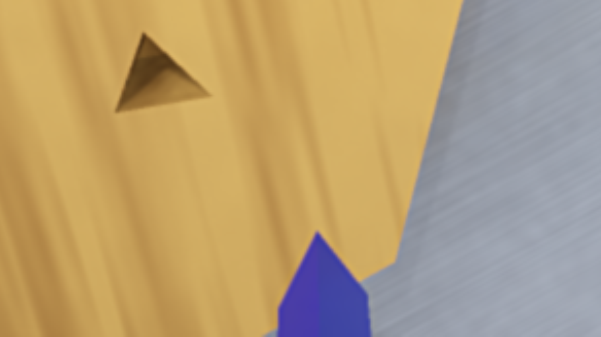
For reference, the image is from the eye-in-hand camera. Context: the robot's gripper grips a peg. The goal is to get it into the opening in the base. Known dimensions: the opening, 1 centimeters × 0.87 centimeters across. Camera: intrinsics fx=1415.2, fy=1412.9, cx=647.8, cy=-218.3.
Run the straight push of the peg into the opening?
No. Tilt the peg's back end 3° left and 12° to the far side, pivoting on its tip. Turn it 6° counterclockwise, as seen from its back end. Shift the peg 19.7 mm left and 4.6 mm to the near side. Then push it straight in.
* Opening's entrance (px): x=157, y=80
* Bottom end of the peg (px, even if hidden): x=321, y=274
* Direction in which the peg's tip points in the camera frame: [-0.23, -0.15, 0.96]
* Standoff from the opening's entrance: 19.1 mm
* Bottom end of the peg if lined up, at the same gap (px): x=112, y=193
